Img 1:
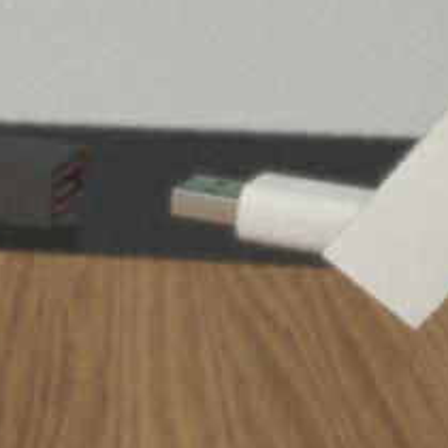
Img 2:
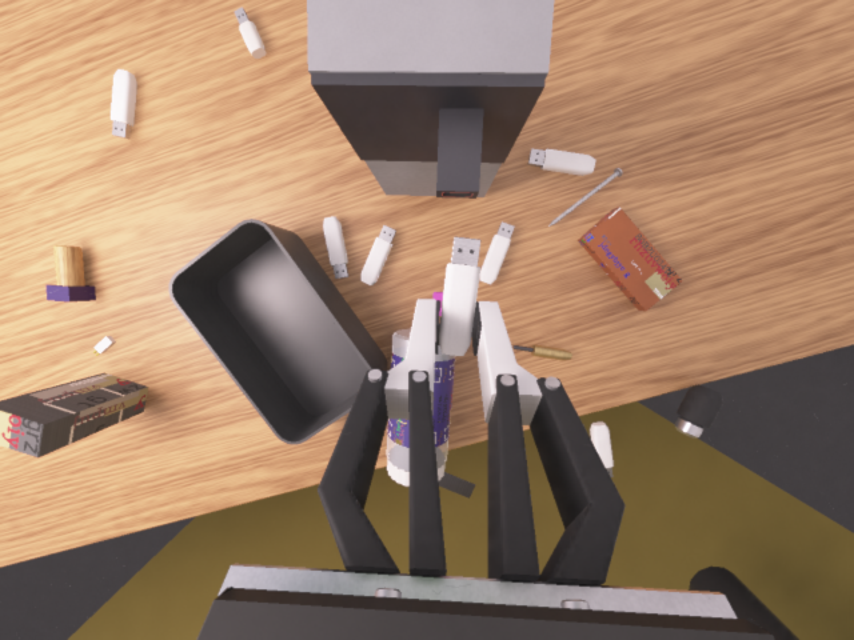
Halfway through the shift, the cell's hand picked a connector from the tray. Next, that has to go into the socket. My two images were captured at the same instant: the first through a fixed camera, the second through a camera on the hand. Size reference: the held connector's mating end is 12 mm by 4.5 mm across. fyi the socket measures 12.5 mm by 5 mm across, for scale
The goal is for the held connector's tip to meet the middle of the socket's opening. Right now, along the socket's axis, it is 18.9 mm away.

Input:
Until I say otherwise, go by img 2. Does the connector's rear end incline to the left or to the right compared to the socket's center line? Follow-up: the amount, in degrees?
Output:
4° left
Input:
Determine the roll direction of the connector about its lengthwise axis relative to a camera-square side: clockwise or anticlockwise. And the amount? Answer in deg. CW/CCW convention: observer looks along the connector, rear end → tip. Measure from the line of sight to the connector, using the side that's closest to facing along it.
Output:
5° clockwise
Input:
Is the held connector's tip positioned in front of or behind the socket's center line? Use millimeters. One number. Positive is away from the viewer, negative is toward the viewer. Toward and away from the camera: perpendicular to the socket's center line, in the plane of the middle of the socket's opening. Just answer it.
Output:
0.6
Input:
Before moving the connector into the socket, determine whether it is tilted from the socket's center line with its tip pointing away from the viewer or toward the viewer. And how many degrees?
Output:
1° toward
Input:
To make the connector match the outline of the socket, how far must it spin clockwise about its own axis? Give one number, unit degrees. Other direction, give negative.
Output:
-1
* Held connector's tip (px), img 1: x=183, y=194
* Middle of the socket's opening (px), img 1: x=69, y=185
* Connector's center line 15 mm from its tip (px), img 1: x=267, y=208
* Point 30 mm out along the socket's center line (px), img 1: x=238, y=209
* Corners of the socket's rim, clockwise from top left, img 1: x=57, y=180, x=82, y=164, x=80, y=191, x=55, y=208
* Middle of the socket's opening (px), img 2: x=457, y=194
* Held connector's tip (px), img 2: x=467, y=238
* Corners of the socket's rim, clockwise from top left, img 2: x=443, y=192, x=471, y=193, x=470, y=196, x=443, y=195
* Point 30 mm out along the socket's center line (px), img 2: x=453, y=263
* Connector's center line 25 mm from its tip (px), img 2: x=460, y=293
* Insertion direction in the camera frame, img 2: [0.03, -0.99, -0.13]
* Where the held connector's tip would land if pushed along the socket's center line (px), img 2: x=469, y=195
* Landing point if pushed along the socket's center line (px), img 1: x=79, y=180
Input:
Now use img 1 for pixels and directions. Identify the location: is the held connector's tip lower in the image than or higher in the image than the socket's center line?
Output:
Higher
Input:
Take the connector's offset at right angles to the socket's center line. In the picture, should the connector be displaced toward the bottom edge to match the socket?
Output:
Yes
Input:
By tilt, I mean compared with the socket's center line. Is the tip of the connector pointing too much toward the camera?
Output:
No
